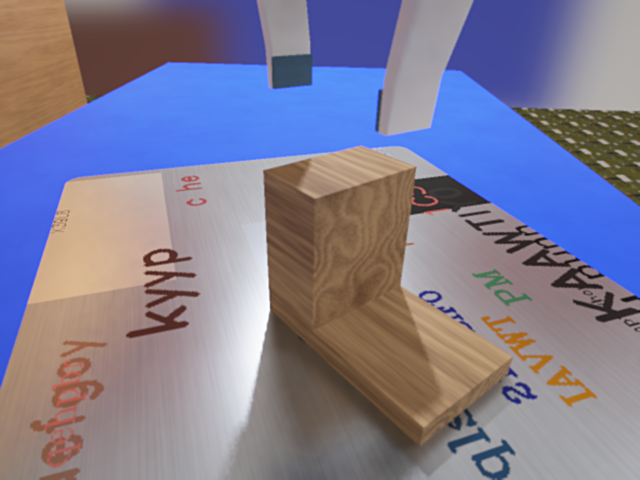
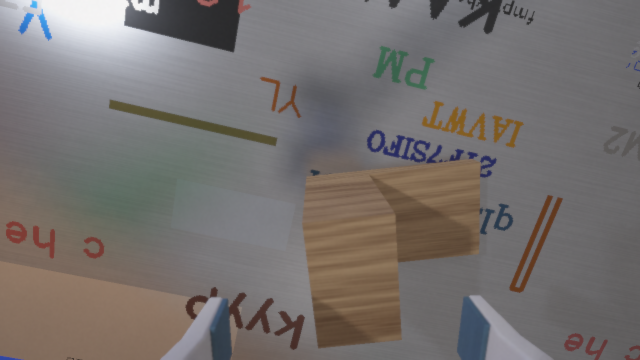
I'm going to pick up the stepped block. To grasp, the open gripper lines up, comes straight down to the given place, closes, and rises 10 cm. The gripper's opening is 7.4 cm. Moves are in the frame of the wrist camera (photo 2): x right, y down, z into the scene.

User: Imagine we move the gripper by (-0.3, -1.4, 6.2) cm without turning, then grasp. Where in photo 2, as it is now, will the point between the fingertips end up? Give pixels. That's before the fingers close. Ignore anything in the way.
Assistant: (330, 244)

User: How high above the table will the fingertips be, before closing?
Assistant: 3.6 cm

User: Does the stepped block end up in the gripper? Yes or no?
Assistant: Yes

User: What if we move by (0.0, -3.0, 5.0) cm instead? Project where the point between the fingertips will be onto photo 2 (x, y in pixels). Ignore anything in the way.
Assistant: (337, 216)

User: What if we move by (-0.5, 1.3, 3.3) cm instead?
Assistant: (328, 321)
